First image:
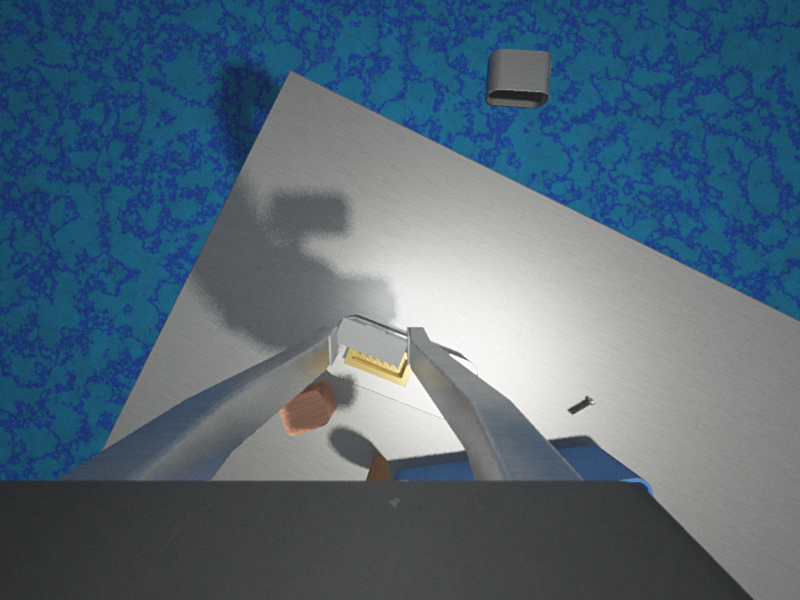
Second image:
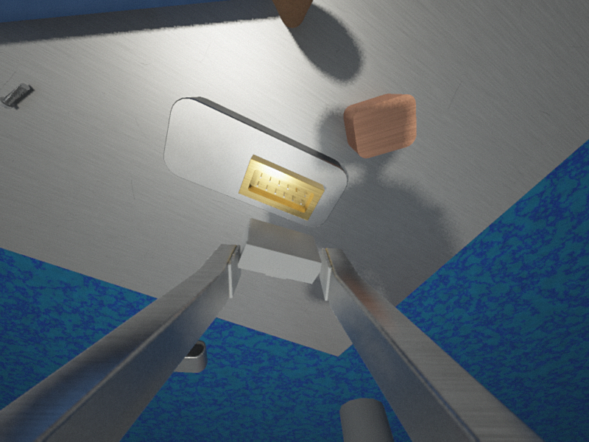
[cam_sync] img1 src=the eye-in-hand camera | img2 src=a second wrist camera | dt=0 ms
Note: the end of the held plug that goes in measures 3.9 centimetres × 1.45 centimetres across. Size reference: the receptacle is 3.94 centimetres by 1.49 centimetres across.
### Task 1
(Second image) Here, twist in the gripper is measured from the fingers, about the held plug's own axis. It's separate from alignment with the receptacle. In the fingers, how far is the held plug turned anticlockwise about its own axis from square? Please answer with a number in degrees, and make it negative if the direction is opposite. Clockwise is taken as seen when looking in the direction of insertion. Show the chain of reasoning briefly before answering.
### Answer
Across its leading end, its midline runs from (245, 227) to (309, 245)
Square in the fingers, that would run from (244, 238) to (312, 236)
So it's rolled about 21° clockwise
So: -21
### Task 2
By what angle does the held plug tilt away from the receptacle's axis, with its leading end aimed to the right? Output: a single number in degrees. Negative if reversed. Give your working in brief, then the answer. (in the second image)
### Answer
Leading end at (279, 236)
20 mm back along its center line: (281, 261)
If it were straight, that would be at (277, 259)
The difference has a component of 4.6 px to the right
At about 2.02 px/mm, that's 4.6 / 2.02 = 2.3 mm
Its back end leans asin(2.3 / 20) = 7° that way, so its leading end points to the left
So: -7
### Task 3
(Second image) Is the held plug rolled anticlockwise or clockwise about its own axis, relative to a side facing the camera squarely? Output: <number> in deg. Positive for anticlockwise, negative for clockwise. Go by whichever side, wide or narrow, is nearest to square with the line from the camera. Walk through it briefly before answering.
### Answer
Across its leading end, its midline runs from (245, 227) to (309, 245)
Square to the camera, that would run from (244, 240) to (312, 233)
So it's rolled about 27° clockwise
So: -27
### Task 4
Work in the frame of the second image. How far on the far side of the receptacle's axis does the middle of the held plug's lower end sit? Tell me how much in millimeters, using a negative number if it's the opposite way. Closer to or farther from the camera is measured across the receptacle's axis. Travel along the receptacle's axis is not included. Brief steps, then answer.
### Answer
Leading end at (279, 236), receptacle at (281, 192)
Gap along the axis ≈ 23.0 mm
Pushed straight in, it lands at (280, 217)
Its miss has a component of 25.2 px further from the camera
Scale that way ≈ 1.4 px/mm
Offset = 25.2 / 1.4 = 18.0 mm
So: 18.0
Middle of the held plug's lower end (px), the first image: (378, 339)
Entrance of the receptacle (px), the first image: (380, 359)
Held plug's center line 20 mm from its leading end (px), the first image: (371, 341)
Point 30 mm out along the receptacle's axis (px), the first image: (377, 369)
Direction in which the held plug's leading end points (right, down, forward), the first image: [0.11, 0.05, 0.99]
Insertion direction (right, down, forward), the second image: [-0.01, -0.50, 0.87]
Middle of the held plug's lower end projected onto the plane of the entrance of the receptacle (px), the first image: (380, 335)
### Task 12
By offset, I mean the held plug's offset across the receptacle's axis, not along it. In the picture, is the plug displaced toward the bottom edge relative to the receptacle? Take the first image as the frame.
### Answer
No
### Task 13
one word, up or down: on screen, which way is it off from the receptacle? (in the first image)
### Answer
up
